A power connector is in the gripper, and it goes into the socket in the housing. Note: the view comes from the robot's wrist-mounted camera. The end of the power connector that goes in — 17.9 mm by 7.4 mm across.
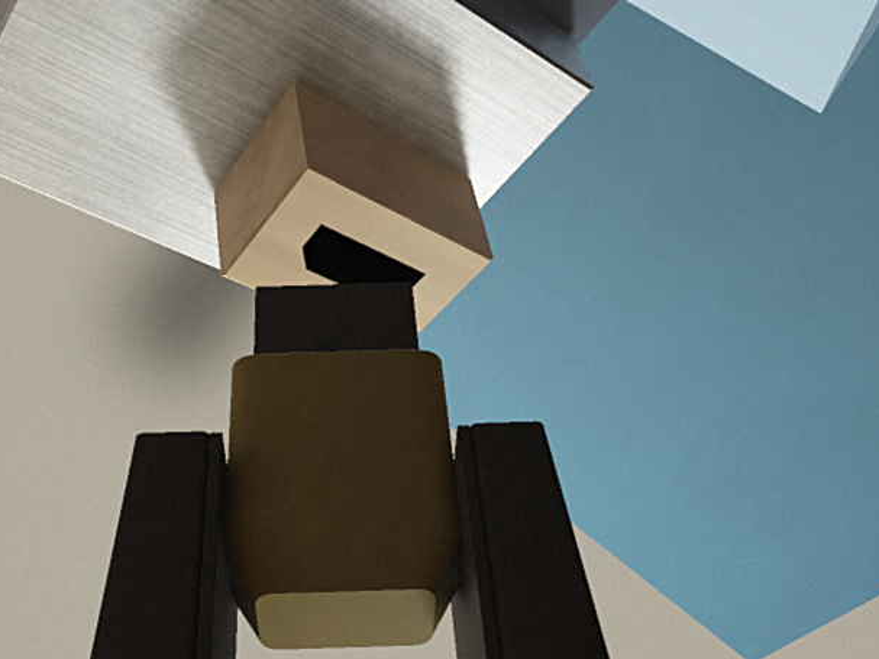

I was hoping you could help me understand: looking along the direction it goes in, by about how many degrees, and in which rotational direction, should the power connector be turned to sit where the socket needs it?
36° clockwise

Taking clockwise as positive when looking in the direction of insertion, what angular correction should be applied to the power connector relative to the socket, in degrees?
36°

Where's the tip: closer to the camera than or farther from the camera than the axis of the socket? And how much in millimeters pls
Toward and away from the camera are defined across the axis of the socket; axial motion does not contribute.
16 mm closer

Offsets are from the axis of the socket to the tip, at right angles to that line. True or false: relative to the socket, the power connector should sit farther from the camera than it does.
True

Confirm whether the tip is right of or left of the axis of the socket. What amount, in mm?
4 mm left

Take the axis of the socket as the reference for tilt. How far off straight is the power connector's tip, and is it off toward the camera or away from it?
4°, away from the camera

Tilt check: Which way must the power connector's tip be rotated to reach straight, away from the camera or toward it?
The tip must be rotated 4° toward the camera.

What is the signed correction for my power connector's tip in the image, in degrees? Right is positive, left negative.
-5°

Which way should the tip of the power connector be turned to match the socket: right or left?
Left
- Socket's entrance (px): (358, 268)
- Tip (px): (334, 307)
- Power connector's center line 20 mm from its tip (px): (339, 433)
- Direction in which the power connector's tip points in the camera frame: [-0.03, -0.79, 0.62]
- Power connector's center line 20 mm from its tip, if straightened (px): (355, 441)
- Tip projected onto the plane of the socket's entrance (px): (314, 182)
